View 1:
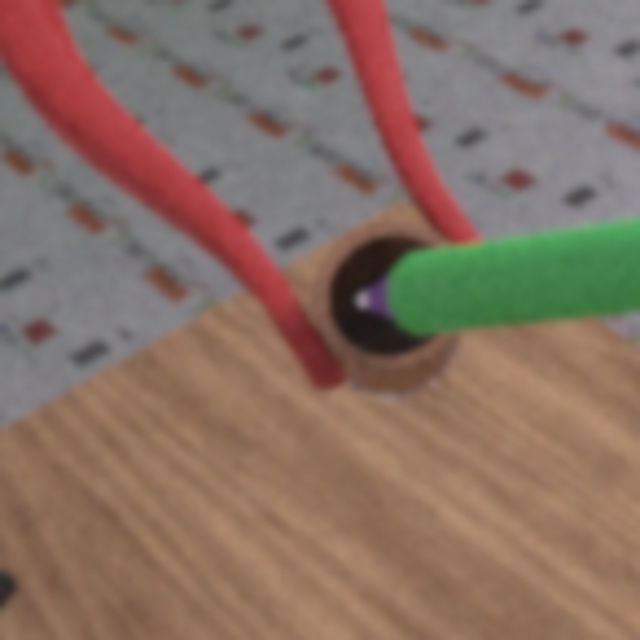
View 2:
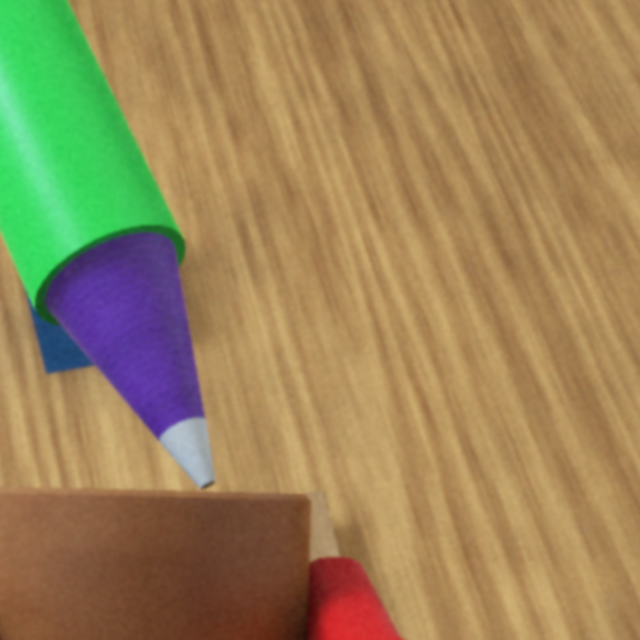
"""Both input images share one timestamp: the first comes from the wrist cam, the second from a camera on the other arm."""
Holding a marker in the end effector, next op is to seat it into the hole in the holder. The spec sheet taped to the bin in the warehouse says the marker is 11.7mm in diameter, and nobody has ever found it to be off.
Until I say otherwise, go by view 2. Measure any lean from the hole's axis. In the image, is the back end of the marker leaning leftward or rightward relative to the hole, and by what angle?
Leftward, 25°
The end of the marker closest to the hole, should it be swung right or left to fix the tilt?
It should be swung left.
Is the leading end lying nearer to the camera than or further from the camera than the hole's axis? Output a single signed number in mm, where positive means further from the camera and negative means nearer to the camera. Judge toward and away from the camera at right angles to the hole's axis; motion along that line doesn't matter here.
-1.6
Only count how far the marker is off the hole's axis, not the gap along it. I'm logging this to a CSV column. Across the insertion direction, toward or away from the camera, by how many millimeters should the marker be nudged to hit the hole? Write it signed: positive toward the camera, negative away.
-1.6
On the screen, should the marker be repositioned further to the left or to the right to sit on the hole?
It should be repositioned further to the left.
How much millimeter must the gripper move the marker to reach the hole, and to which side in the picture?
4.1 mm to the left
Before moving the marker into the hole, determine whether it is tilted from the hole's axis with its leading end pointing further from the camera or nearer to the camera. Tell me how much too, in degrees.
nearer, 20°
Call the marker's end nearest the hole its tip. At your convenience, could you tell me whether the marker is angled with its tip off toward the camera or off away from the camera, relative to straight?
Toward
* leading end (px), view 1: (361, 300)
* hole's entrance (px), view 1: (391, 295)
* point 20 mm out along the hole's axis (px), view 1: (390, 276)
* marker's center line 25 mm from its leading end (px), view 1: (454, 288)
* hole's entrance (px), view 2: (147, 490)
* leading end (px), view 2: (207, 485)
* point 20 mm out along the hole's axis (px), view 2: (155, 195)
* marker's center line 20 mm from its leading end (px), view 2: (95, 244)
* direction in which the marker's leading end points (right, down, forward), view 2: [0.39, 0.89, -0.25]
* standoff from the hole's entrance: 0.5 mm
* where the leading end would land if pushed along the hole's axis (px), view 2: (207, 491)
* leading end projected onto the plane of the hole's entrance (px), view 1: (361, 301)
